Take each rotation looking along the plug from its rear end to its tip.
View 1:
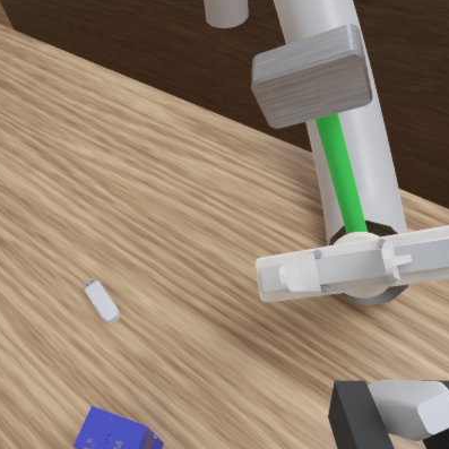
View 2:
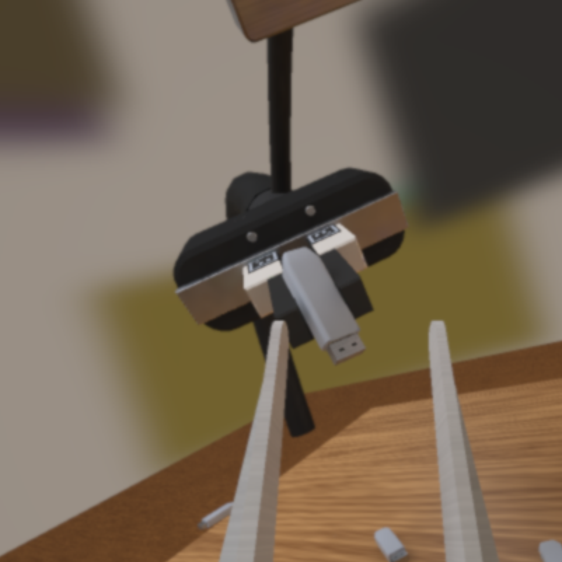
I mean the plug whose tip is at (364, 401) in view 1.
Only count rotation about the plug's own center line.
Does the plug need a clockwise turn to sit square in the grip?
Yes
